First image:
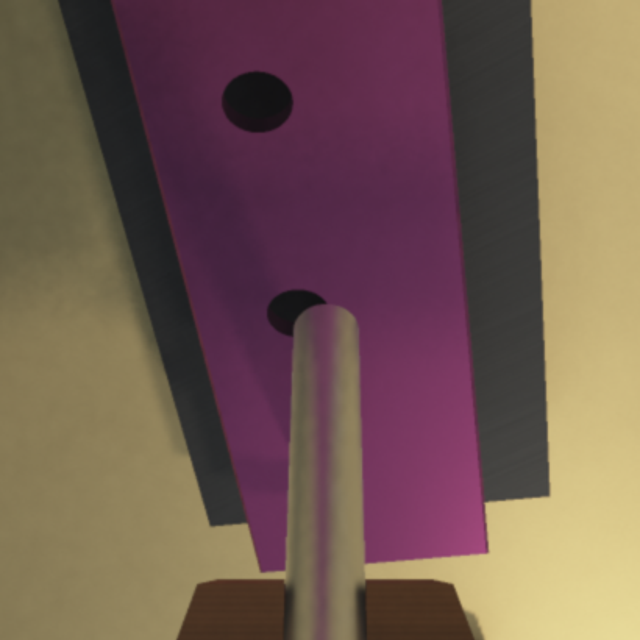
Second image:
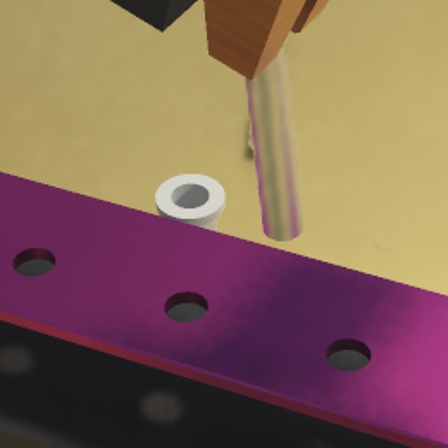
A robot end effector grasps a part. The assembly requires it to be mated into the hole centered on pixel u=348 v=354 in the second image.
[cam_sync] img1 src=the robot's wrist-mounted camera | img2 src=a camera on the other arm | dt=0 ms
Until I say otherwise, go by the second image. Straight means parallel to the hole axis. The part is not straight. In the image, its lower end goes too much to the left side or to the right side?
right
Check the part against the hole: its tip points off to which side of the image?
Right
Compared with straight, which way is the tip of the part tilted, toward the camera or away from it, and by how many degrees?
Toward the camera, 2.4°
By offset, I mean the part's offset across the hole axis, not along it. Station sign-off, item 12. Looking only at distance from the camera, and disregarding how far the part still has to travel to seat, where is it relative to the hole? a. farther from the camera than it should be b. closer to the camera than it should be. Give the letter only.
a
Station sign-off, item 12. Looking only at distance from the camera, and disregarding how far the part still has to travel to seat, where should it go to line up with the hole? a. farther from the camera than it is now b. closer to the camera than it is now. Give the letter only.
b
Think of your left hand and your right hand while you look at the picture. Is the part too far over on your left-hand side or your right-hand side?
It's too far over on the left-hand side.
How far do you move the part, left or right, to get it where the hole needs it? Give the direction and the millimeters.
10.2 mm right
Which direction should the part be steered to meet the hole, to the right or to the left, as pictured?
It should be steered to the right.
